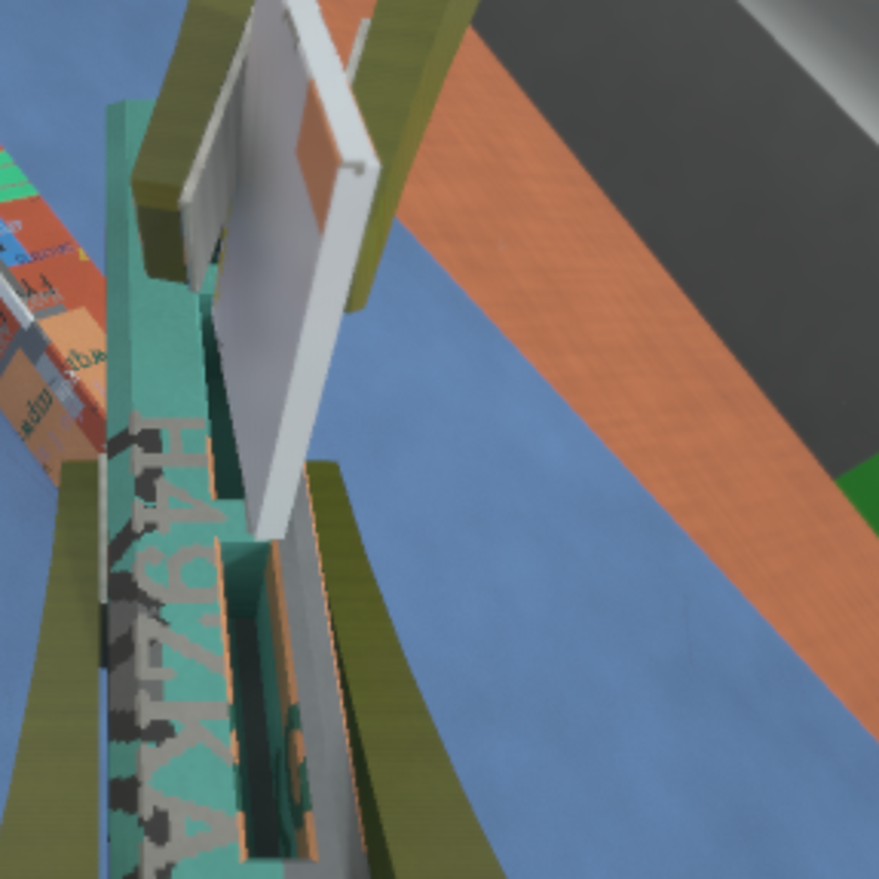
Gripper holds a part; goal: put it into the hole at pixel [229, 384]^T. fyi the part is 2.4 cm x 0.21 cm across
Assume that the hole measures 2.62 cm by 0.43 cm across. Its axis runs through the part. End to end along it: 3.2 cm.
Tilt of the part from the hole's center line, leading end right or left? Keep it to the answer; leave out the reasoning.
Left
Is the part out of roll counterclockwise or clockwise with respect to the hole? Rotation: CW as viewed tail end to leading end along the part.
Counterclockwise
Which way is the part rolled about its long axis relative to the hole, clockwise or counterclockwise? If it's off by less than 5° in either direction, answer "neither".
neither
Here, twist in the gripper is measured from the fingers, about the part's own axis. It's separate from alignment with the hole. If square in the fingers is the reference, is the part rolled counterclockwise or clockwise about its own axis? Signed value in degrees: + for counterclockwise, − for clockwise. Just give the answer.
23.3
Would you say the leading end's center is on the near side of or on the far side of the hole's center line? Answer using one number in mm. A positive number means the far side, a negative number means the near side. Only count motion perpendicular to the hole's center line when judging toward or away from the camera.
-13.5
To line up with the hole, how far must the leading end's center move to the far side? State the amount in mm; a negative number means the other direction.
13.5
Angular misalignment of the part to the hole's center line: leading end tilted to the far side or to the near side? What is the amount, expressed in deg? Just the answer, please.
0.9° to the near side
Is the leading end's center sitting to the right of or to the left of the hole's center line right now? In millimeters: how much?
1.6 mm right
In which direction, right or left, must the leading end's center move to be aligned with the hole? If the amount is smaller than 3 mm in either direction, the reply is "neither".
neither
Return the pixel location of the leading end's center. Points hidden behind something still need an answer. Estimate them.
[244, 416]
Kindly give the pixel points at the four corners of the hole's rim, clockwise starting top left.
[198, 290], [241, 290], [266, 495], [216, 495]
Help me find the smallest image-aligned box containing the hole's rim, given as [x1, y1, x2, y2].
[198, 290, 266, 495]
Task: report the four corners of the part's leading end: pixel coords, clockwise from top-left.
[211, 313], [235, 312], [283, 540], [254, 541]
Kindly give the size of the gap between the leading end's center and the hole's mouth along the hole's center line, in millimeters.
10.8
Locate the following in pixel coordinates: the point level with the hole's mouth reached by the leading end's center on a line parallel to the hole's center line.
[231, 500]
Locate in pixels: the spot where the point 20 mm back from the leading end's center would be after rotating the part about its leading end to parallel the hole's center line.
[273, 211]
